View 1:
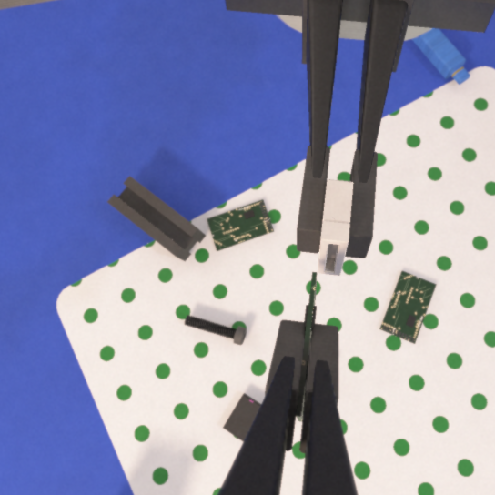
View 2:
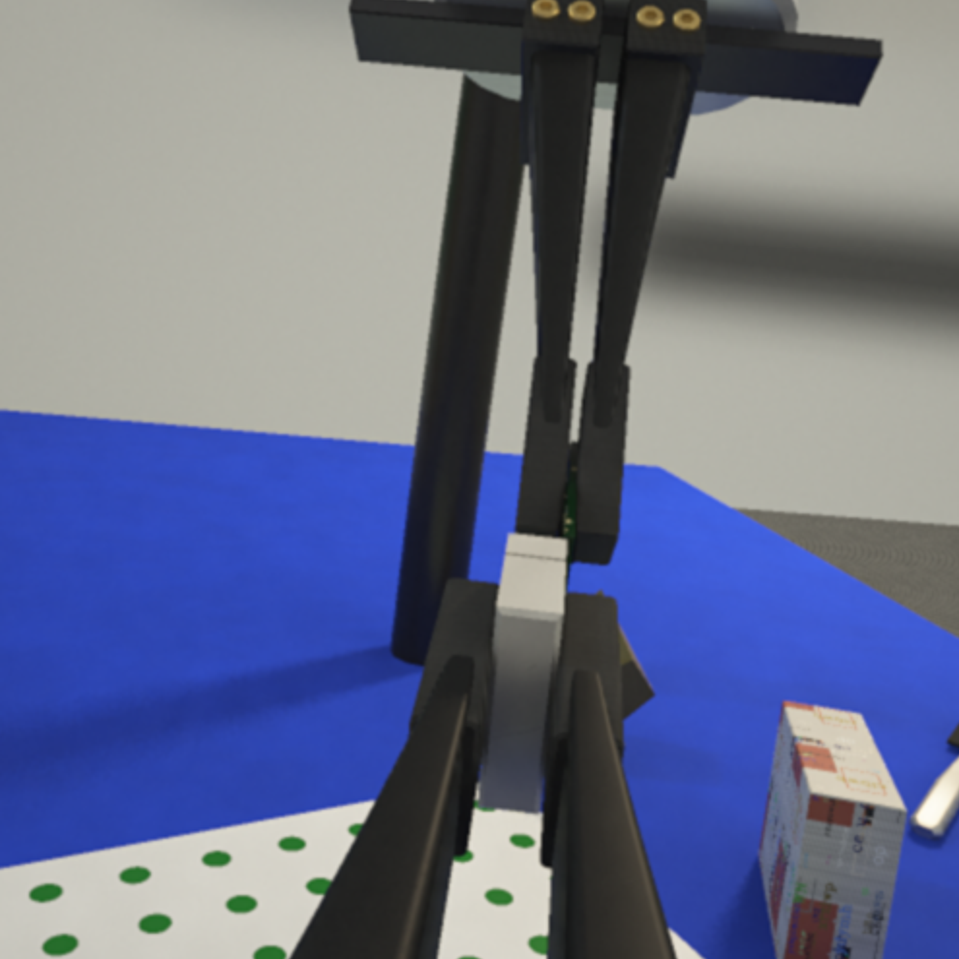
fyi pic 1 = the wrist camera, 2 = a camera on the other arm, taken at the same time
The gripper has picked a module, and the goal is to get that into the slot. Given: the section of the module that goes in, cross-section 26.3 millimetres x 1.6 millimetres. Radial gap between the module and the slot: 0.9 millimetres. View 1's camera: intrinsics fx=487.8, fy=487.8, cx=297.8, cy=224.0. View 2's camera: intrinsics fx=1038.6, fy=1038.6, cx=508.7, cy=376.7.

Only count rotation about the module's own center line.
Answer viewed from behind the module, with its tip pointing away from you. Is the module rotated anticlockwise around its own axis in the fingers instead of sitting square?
Yes

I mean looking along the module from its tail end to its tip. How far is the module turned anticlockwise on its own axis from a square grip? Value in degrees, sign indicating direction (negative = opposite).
2
